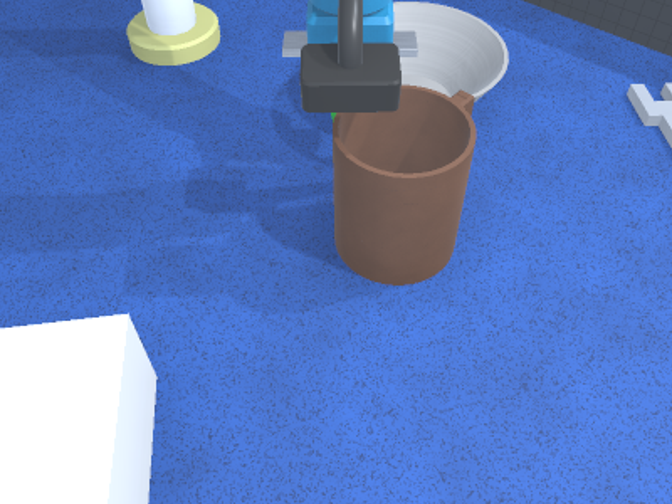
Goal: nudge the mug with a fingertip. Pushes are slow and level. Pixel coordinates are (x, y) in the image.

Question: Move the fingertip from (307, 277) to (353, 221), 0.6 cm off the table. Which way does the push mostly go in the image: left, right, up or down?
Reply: up

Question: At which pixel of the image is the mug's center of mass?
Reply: (403, 190)

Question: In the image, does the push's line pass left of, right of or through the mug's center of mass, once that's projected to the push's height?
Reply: Left of it

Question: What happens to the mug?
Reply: It slides, and turns clockwise by about 25° (seen from above).
